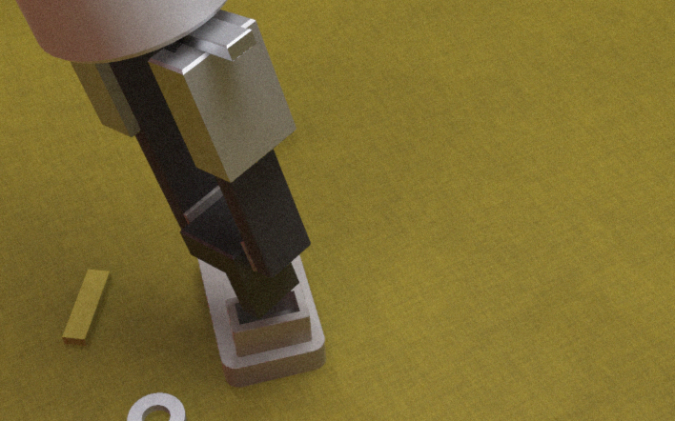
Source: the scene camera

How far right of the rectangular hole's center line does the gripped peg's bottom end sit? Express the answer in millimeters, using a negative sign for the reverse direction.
2.9
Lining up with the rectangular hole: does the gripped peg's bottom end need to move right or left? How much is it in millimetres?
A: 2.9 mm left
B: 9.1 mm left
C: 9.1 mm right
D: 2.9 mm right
A
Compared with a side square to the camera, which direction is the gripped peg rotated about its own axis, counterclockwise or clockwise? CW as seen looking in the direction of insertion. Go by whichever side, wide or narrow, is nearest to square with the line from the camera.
counterclockwise
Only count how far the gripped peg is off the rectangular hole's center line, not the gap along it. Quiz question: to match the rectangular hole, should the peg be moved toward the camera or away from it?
Away from it
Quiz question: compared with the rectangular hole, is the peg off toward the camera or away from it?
Toward it
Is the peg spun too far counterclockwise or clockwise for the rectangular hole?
Counterclockwise
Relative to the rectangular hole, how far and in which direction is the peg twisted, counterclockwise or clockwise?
It's twisted 32° counterclockwise.
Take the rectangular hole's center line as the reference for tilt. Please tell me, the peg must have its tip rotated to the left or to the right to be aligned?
To the left.
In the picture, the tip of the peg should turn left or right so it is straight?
left
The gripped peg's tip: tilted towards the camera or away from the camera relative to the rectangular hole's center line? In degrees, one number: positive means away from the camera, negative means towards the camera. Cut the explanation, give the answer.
-10
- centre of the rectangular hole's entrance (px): [267, 307]
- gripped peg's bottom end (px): [272, 298]
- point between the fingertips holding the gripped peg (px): [245, 239]
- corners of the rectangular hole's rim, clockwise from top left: [234, 303], [294, 290], [300, 311], [239, 324]
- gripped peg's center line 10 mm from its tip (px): [265, 282]
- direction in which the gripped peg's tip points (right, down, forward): [0.25, 0.71, 0.66]
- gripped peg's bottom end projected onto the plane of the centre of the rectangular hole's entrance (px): [274, 311]
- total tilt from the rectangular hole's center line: 16°
